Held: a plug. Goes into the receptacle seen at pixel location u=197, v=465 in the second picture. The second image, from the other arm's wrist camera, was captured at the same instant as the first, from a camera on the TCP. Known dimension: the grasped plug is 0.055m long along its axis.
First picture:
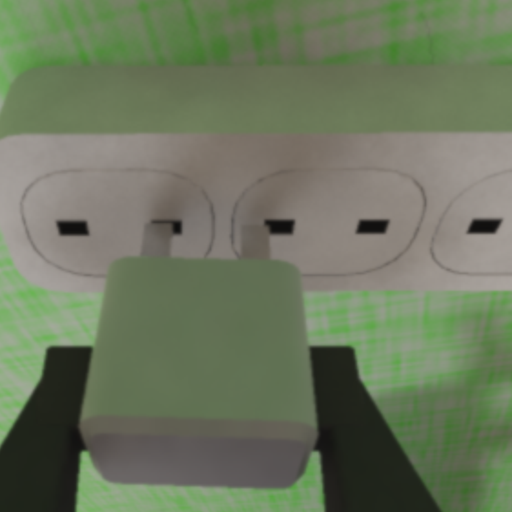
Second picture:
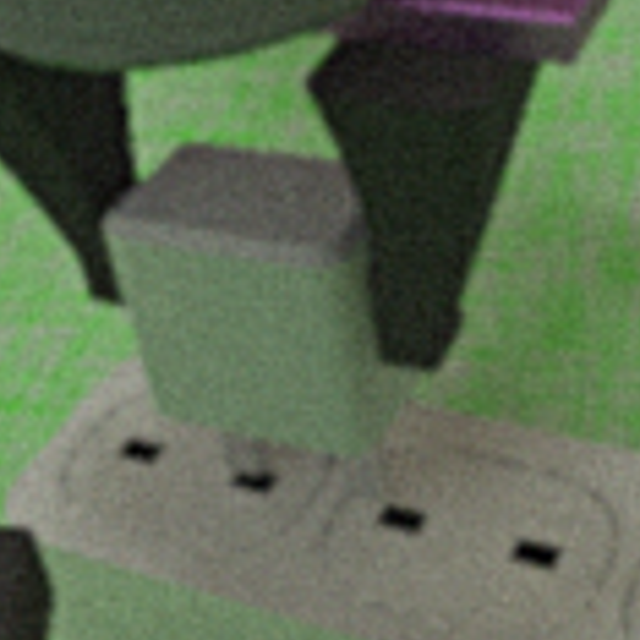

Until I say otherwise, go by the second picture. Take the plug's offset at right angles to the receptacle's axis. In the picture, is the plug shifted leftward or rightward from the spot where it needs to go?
It's shifted rightward.

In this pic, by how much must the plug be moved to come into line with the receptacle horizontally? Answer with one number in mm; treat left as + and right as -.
+17.5 mm

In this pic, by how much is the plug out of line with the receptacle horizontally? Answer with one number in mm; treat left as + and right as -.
-17.5 mm

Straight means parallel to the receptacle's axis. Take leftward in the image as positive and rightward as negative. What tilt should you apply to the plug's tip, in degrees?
2°

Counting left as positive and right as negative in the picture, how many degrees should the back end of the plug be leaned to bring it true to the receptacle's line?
-2°

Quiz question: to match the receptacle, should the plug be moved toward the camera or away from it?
Away from it
